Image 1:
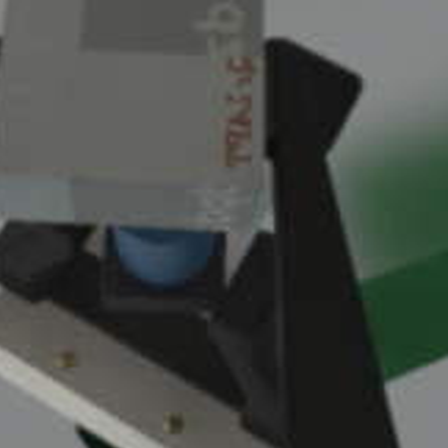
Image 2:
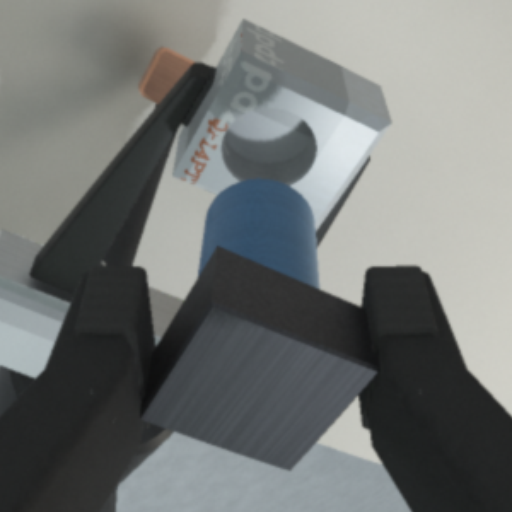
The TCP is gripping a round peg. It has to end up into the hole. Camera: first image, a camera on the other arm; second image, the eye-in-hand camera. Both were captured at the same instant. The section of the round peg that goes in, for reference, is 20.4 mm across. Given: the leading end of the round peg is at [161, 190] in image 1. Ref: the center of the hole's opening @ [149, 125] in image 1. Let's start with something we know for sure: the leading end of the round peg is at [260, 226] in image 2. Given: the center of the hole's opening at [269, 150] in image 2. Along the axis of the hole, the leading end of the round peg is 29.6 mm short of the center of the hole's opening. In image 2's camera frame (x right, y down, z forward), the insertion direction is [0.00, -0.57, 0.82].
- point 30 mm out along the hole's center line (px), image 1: [147, 193]
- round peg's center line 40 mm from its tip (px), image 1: [166, 249]
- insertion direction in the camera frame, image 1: [0.02, -0.43, -0.90]
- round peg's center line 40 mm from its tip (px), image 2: [255, 380]
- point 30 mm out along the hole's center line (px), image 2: [271, 234]
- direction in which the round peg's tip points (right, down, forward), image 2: [0.02, -0.51, 0.86]
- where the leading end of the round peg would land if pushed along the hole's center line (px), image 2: [259, 143]
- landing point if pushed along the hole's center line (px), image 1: [166, 122]
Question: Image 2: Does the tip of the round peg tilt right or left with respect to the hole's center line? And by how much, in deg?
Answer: right, 1 deg
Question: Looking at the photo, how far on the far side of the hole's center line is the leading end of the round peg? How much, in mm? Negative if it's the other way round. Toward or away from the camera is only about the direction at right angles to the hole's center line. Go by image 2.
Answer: -1.7
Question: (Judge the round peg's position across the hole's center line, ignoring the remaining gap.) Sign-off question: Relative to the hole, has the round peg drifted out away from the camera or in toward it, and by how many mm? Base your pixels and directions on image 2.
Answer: In toward the camera, 1.7 mm
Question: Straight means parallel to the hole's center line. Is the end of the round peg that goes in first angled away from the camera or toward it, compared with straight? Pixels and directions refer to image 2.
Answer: away
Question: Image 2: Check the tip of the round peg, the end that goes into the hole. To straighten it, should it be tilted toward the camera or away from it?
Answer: Toward the camera
